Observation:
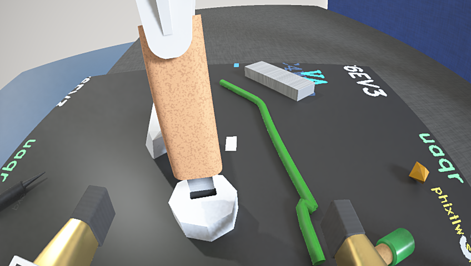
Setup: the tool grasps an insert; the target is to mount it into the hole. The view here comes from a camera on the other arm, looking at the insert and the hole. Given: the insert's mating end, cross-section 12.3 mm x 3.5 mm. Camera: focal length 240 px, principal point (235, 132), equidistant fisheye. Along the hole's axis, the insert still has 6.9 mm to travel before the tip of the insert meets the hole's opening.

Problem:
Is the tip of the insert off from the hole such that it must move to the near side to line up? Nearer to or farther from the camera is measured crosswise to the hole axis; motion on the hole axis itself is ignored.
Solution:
no
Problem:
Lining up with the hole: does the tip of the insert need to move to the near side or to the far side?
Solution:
far side
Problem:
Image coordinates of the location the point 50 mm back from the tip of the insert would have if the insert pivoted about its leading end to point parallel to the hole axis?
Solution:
(184, 99)
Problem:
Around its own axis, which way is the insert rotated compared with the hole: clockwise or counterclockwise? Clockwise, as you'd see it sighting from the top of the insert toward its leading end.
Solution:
clockwise
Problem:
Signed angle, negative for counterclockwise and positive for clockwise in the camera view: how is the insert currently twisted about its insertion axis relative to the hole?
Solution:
5°
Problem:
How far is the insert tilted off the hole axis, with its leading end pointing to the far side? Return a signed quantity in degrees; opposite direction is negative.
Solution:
-8
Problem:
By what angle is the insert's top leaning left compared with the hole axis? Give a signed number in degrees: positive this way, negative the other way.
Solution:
+1
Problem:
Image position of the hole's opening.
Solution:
(203, 193)
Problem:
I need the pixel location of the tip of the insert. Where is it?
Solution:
(202, 188)
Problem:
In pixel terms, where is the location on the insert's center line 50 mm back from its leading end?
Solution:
(181, 92)
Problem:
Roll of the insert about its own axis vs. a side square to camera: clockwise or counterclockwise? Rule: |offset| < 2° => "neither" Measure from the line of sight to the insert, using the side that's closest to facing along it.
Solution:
clockwise
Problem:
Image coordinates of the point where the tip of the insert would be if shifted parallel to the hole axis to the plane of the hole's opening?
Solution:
(204, 196)
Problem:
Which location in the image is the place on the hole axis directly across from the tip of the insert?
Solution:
(201, 185)
